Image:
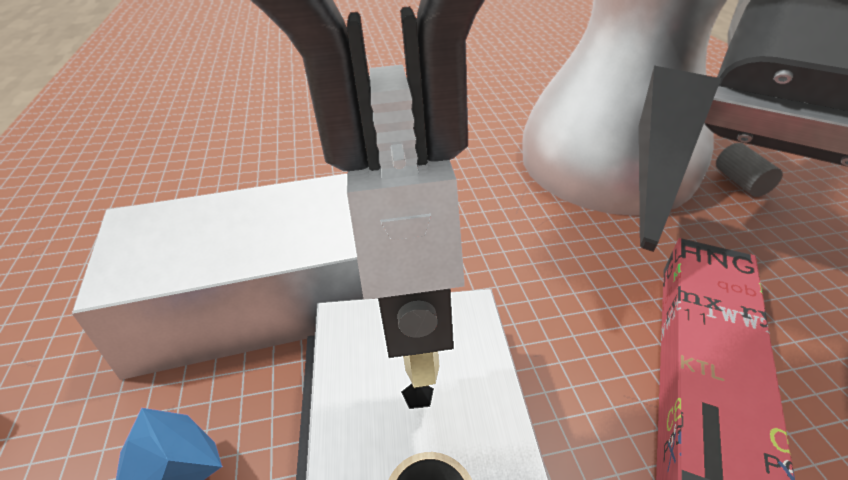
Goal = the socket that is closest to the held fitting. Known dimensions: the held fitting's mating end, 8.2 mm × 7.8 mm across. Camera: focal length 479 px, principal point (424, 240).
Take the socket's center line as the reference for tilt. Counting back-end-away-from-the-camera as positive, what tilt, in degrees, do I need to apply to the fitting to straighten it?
-5 degrees
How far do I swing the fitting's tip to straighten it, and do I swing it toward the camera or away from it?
5°, away from the camera
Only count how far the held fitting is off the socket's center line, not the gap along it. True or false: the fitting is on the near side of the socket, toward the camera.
True
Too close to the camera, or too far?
Too close.
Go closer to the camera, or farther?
Farther.
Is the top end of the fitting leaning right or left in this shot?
Left.
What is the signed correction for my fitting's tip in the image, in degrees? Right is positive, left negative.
-5°
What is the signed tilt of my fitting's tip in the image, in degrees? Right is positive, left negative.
5°
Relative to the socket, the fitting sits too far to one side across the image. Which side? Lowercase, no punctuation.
right
